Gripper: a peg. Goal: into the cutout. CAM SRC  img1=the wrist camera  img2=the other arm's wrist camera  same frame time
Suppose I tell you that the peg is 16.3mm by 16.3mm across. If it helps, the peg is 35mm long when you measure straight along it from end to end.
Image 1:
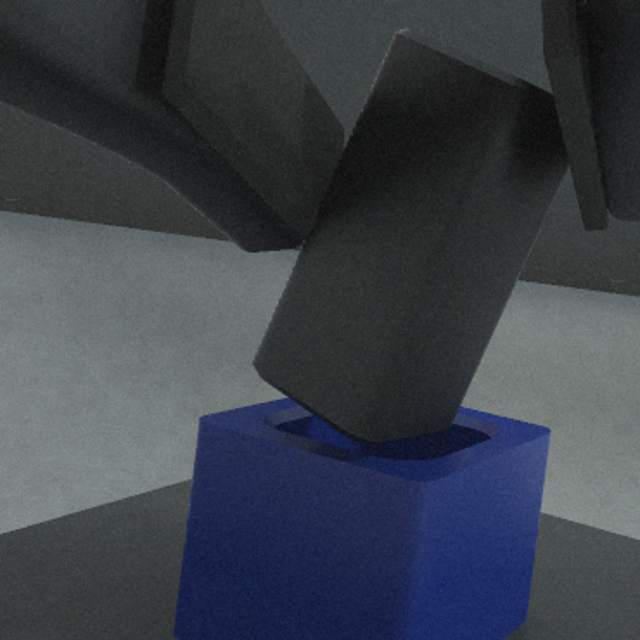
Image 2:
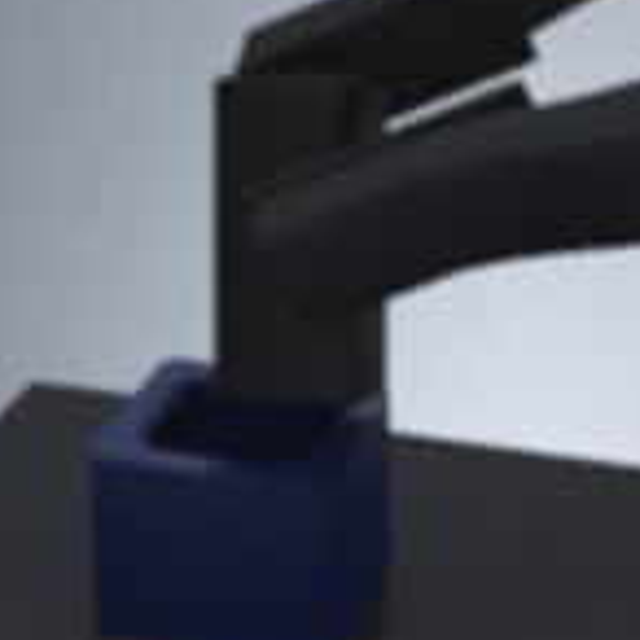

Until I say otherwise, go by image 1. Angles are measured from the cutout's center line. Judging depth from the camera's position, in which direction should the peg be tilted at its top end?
Away from the camera's position
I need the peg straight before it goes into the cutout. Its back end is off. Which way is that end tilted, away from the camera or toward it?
Toward the camera.
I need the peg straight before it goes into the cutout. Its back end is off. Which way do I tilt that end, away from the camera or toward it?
Away from the camera.
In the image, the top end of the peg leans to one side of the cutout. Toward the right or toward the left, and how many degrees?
Toward the right, 16°
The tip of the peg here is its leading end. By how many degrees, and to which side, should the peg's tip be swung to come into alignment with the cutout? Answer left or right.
16 degrees, right
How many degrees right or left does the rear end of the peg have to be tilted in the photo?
16° left.
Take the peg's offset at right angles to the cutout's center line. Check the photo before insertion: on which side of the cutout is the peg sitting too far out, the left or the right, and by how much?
The left, 3.7 mm
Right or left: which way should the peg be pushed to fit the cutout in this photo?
It should be pushed to the right.
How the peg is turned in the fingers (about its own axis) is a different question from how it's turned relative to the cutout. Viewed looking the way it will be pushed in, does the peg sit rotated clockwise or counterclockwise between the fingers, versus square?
clockwise
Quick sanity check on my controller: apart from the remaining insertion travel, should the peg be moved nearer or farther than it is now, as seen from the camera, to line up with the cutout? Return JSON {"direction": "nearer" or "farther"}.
{"direction": "farther"}
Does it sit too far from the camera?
No.
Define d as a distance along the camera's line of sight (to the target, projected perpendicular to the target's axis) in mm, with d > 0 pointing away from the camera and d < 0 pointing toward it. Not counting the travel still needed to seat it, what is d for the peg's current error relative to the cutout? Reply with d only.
-5.9
